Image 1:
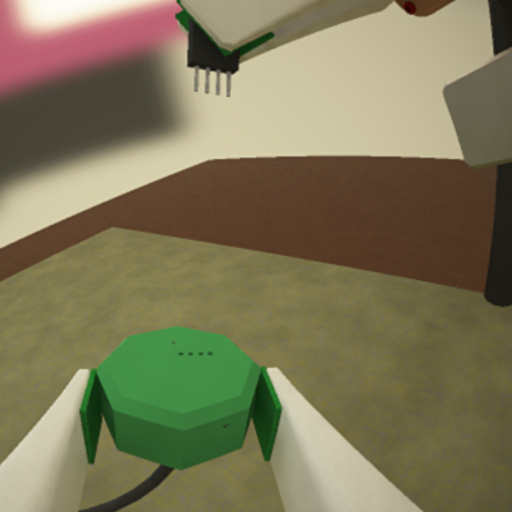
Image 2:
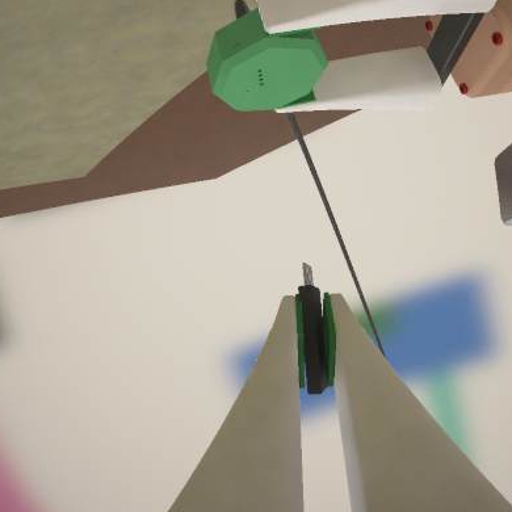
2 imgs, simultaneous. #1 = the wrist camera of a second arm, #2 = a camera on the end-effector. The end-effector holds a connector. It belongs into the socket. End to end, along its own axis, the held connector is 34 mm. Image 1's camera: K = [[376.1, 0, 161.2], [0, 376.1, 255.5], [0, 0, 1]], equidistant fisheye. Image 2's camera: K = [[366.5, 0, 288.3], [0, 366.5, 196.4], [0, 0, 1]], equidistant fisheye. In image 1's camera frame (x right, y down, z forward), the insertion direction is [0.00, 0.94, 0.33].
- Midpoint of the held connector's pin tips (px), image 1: (212, 93)
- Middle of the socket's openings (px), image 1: (195, 353)
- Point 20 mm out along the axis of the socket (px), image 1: (199, 282)
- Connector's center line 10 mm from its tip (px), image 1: (213, 53)
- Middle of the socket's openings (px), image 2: (260, 77)
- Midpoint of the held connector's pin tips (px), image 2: (307, 265)
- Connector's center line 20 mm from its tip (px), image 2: (314, 339)
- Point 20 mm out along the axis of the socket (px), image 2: (276, 127)
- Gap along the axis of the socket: 62.8 mm
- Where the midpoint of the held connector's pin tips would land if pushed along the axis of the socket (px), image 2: (250, 76)
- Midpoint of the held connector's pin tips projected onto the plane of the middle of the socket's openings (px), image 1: (203, 346)
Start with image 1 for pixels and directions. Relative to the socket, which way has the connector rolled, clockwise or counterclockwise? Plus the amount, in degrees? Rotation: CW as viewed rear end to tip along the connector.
14° counterclockwise
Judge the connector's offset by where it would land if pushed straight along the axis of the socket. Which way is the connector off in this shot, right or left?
It's off to the right.
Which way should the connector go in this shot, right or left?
It should go left.
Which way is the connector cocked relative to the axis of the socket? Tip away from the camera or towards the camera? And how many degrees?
12° towards
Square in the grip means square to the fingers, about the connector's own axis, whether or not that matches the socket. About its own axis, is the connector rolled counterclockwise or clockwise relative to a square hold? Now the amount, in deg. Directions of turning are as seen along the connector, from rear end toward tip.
14° counterclockwise
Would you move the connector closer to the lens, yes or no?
Yes
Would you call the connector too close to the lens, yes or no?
No
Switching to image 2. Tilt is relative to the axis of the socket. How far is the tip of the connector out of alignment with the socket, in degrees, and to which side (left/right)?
11 degrees, right
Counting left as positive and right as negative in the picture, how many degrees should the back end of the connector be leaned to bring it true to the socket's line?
-11°
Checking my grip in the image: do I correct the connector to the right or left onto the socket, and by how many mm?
Right, 3.2 mm
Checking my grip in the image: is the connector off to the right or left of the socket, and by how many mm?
Left, 3.2 mm
